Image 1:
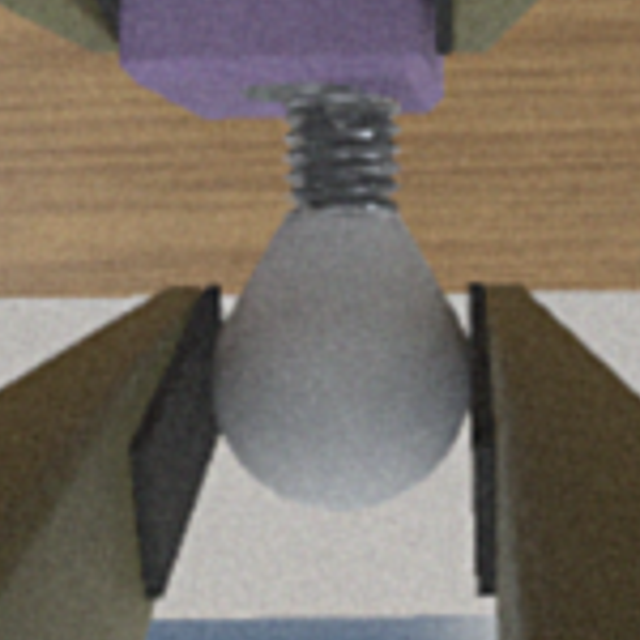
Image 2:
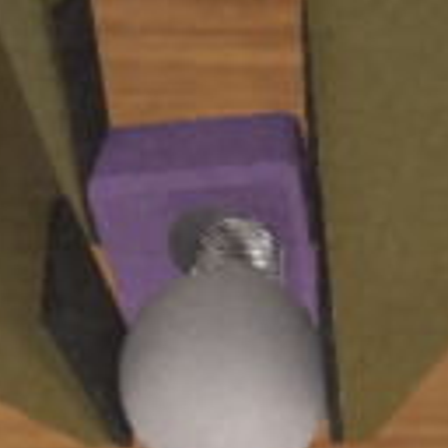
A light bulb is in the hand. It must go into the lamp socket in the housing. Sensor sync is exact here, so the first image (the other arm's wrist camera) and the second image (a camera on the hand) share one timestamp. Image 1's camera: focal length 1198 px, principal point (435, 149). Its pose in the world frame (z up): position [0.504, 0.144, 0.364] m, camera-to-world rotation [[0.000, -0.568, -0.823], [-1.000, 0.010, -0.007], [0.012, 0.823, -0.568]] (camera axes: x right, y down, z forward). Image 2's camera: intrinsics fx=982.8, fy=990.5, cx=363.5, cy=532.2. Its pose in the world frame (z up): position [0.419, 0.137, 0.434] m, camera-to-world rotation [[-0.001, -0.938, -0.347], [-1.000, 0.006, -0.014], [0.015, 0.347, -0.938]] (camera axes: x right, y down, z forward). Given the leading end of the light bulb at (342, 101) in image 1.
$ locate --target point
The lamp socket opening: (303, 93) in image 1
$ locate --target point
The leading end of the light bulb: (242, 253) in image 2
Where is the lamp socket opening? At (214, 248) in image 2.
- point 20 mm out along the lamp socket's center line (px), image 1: (303, 296)
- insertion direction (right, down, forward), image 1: [-0.01, -0.99, 0.12]
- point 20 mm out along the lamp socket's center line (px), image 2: (200, 336)
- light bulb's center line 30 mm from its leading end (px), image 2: (224, 394)
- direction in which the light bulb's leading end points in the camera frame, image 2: [-0.01, -0.74, 0.67]
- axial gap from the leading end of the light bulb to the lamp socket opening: 0.7 mm
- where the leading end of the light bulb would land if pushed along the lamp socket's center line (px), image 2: (242, 250)
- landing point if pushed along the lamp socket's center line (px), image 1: (342, 94)
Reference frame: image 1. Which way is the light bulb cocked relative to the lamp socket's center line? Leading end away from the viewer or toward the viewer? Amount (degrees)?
0 degrees
